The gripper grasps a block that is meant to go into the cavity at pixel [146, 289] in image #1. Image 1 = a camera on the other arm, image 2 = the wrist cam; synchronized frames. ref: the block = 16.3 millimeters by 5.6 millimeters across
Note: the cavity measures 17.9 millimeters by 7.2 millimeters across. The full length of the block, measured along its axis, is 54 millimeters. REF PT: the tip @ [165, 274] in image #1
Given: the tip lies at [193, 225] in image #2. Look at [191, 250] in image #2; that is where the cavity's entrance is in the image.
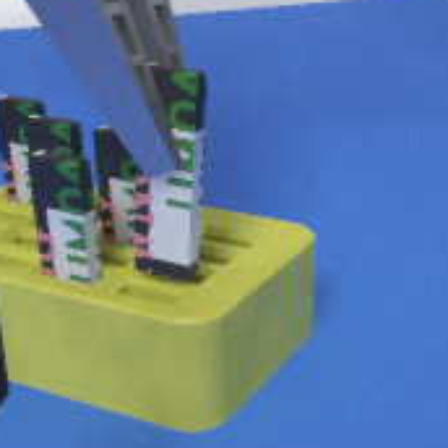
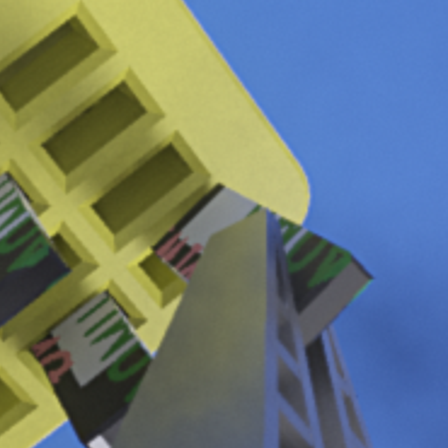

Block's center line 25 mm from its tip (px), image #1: [168, 183]
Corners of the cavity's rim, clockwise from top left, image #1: [111, 287], [126, 277], [182, 290], [167, 301]
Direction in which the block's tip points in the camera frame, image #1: [-0.10, 0.89, 0.44]
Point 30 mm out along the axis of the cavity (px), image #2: [255, 313]
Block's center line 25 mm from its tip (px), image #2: [244, 259]
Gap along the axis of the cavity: 2.8 mm
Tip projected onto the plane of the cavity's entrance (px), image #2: [188, 220]
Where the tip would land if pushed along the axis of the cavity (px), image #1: [165, 284]
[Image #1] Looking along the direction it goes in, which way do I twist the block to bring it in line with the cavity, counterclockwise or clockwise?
Twist it 4° clockwise.
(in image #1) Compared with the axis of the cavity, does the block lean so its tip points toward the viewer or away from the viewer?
Toward
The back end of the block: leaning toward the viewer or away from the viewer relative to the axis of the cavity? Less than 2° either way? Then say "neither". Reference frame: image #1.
Away
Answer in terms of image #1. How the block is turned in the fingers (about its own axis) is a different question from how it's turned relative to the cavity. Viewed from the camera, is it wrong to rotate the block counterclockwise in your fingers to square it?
Yes
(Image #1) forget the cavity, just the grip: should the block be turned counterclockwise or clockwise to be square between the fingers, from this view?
clockwise
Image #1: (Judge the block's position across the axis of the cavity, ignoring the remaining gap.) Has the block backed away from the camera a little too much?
Yes
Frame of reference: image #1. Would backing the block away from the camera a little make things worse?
Yes
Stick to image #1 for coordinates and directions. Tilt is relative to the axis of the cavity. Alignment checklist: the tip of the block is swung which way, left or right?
left
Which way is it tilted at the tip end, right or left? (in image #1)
left
